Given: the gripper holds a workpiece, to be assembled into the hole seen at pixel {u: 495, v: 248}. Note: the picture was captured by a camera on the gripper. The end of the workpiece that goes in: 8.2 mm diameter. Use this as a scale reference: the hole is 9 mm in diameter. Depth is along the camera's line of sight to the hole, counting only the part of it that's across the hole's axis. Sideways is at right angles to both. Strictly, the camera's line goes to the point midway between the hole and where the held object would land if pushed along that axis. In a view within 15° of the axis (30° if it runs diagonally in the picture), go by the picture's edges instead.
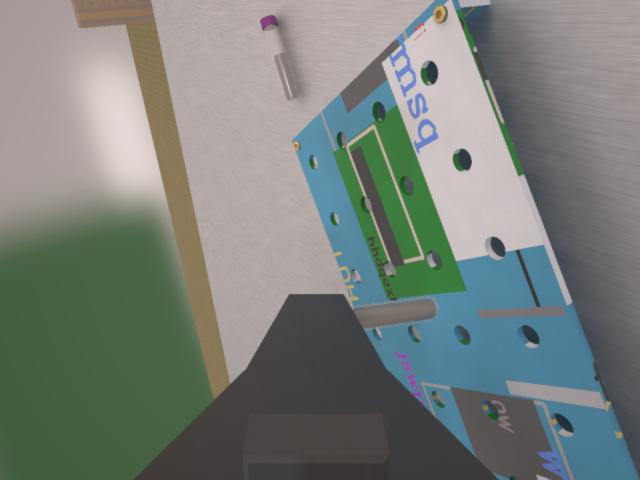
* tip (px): (433, 308)
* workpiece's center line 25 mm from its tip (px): (366, 317)
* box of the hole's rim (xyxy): [484, 236, 505, 259]
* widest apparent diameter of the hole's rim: 25 px
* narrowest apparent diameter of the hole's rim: 18 px
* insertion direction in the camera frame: [0.83, -0.30, 0.46]
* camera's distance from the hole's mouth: 18.1 cm
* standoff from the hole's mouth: 31.4 mm
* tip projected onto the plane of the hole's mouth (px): (493, 277)
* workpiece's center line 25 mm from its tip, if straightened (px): (376, 336)
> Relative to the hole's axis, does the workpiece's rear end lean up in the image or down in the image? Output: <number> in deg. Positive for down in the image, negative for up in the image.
-16
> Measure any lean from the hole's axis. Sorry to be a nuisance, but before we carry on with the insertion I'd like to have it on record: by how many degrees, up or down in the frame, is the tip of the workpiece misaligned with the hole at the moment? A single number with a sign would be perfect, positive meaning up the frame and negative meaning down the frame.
-16°
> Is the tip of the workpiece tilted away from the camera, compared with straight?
No
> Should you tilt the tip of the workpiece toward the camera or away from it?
away
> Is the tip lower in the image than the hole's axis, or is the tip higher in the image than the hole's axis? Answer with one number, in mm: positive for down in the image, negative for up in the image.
9.1
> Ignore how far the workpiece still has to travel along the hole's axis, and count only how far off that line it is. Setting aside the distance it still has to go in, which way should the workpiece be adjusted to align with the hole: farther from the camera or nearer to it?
Nearer
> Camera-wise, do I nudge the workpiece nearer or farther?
nearer
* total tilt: 17 degrees
